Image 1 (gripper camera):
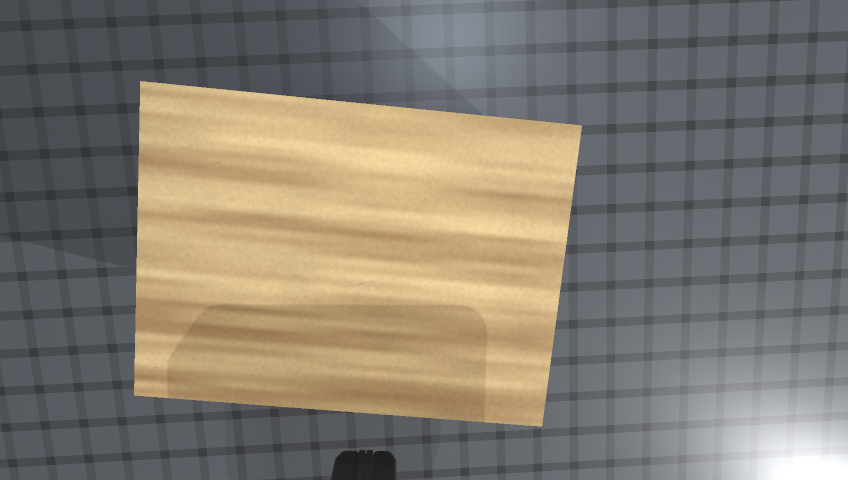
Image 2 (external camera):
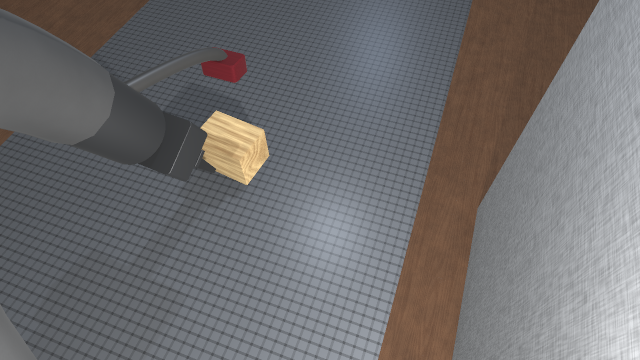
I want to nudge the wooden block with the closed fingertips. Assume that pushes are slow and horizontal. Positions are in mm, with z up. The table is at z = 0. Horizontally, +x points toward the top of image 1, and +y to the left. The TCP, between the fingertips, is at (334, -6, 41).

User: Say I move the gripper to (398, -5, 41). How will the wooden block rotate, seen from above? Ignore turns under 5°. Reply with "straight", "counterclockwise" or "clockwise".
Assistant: straight
